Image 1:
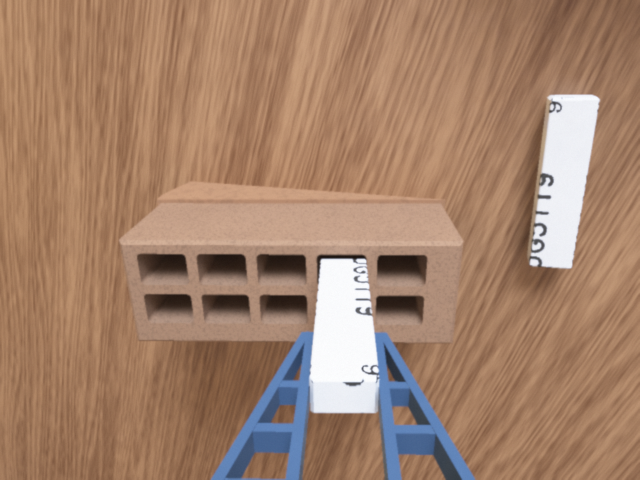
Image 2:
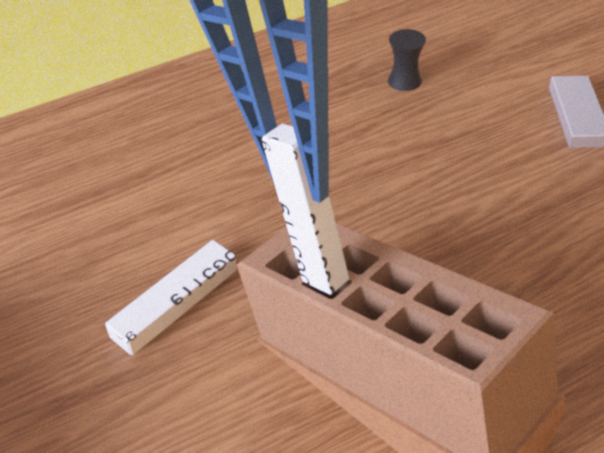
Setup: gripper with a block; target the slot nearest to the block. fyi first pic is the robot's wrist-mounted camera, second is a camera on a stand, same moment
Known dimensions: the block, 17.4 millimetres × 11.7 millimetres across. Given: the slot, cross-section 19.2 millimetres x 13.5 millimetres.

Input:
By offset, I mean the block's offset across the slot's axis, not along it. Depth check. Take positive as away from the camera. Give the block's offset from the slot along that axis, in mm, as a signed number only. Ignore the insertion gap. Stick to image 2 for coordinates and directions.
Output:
+0.9

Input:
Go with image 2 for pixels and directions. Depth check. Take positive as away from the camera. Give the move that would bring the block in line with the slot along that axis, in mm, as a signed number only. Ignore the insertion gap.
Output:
-0.9

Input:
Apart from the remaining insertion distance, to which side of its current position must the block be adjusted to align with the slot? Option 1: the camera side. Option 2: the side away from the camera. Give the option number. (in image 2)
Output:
1
